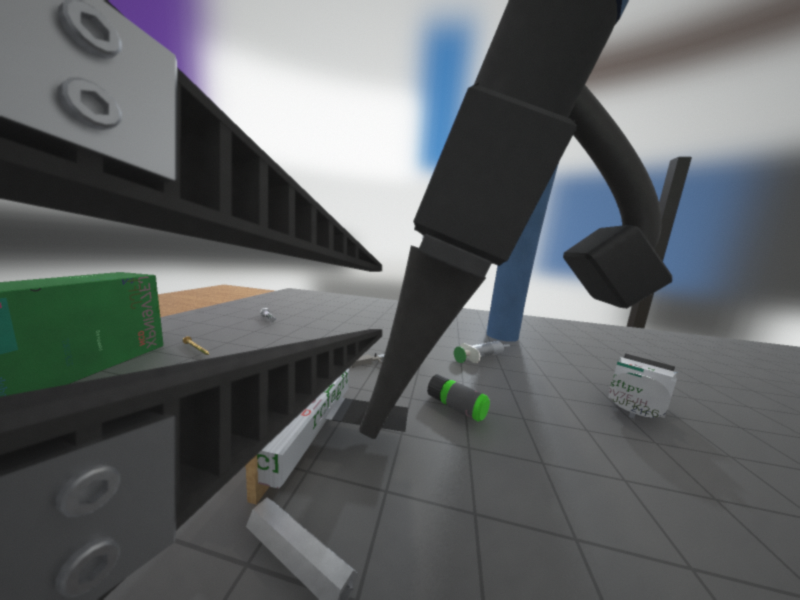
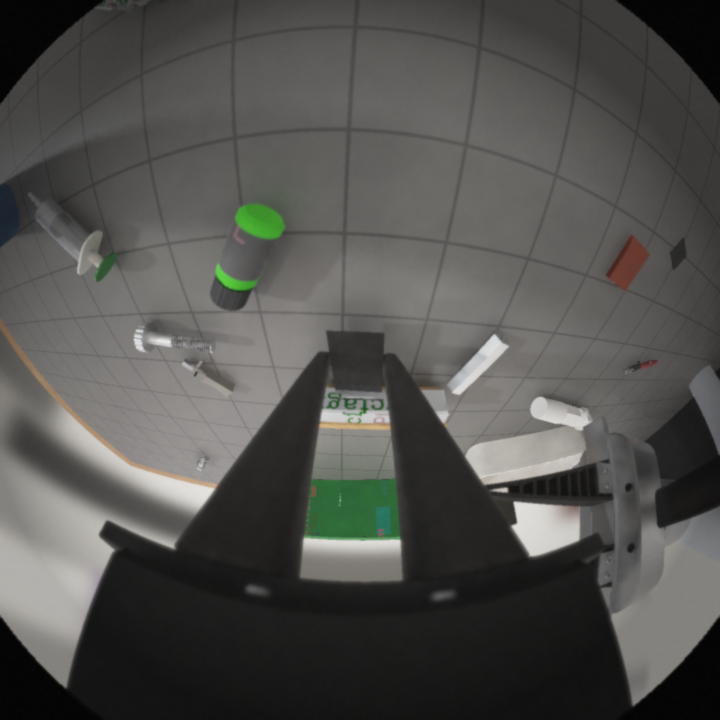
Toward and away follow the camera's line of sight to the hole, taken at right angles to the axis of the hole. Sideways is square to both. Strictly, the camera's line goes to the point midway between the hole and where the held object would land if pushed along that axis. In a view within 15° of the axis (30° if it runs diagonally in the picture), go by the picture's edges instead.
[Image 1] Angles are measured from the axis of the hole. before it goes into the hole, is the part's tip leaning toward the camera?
yes

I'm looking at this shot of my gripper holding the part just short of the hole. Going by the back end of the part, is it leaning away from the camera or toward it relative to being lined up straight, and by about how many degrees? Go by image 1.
Away from the camera, 3°

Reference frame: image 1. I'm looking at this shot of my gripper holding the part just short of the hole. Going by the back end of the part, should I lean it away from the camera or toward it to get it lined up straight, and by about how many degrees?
Toward the camera, 3°

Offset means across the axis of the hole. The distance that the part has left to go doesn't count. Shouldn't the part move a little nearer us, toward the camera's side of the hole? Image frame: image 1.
Yes

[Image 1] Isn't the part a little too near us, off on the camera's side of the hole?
No

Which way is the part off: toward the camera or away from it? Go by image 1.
Away from the camera, 2.3 mm.
